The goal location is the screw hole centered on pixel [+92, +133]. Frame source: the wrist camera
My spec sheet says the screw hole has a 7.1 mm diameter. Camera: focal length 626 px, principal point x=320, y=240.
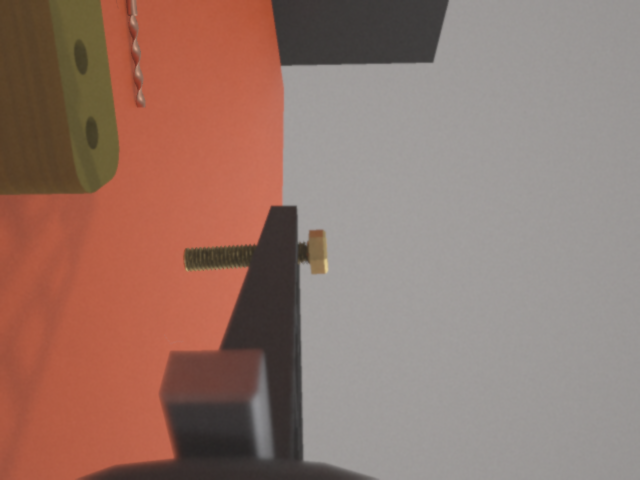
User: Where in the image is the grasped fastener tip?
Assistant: x=186, y=259
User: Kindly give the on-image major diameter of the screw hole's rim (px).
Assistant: 34
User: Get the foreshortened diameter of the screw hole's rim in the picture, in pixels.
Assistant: 12
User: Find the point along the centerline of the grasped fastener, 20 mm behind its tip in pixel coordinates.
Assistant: x=268, y=254
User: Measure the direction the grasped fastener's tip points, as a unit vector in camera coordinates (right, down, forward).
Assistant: [-1.00, 0.06, 0.03]
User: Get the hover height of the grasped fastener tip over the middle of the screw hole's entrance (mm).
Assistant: 15.8
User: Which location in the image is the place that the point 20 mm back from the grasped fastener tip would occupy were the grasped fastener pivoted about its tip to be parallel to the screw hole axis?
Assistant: x=268, y=258
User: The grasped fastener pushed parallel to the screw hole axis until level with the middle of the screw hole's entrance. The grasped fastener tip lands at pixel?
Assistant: x=121, y=260
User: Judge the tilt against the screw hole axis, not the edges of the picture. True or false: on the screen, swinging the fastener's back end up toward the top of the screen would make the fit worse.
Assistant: True
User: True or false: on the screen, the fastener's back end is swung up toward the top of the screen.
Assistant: True
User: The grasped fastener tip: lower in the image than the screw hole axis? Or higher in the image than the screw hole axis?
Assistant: lower
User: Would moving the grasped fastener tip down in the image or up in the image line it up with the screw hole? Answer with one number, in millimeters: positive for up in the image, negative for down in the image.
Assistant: 29.1
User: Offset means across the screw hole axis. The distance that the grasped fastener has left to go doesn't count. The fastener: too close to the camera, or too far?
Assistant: Too far
